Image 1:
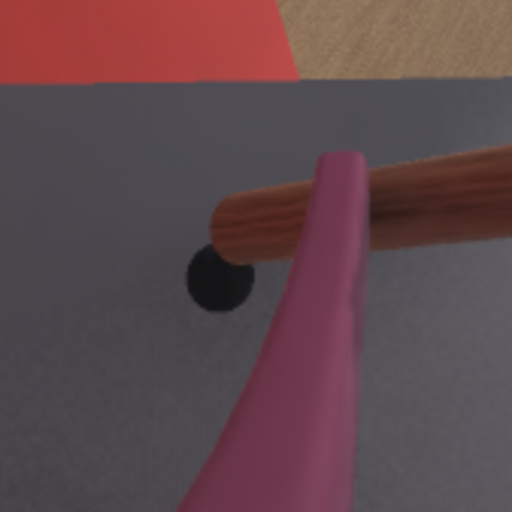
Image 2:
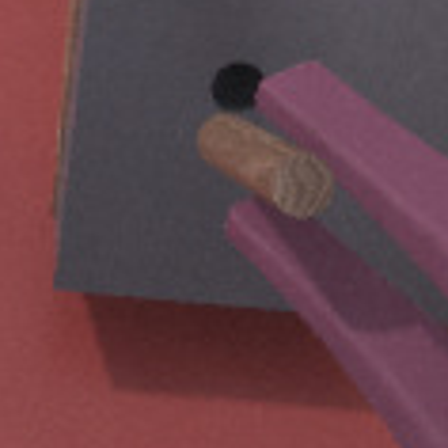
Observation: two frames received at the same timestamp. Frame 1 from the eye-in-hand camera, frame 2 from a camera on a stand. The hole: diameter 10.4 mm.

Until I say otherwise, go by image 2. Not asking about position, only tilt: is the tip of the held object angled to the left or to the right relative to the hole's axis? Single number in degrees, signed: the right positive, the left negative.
-9
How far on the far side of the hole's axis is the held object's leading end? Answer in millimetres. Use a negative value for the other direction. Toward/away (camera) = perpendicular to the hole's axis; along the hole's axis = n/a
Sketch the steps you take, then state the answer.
Tip at [223, 141], hole at [238, 88]
Gap along the axis ≈ 24.2 mm
Pushed straight in, it lands at [217, 86]
Its miss has a component of 4.6 px nearer to the camera
Scale that way ≈ 4.9 px/mm
Offset = 4.6 / 4.9 = 0.9 mm
Answer: -0.9
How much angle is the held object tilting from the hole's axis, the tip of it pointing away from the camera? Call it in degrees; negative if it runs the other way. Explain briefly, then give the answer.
Tip at [223, 141]
50 mm back along its center line: [276, 170]
If it were straight, that would be at [240, 274]
The difference has a component of 89.3 px nearer to the camera
At about 5.7 px/mm, that's 89.3 / 5.7 = 15.7 mm
Its tail end leans asin(15.7 / 50) = 18° that way, so its tip points further from the camera
Answer: 18
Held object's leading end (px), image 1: [241, 228]
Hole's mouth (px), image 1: [220, 277]
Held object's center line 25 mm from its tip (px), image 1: [334, 215]
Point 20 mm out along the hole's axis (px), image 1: [238, 262]
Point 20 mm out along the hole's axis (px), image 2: [245, 132]
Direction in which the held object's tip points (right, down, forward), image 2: [-0.16, 0.03, 0.99]
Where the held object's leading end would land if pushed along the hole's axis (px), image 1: [219, 248]
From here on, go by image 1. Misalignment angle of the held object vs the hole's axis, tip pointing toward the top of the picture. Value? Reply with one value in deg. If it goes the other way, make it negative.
2
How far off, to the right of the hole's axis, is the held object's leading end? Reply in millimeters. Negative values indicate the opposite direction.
-0.4
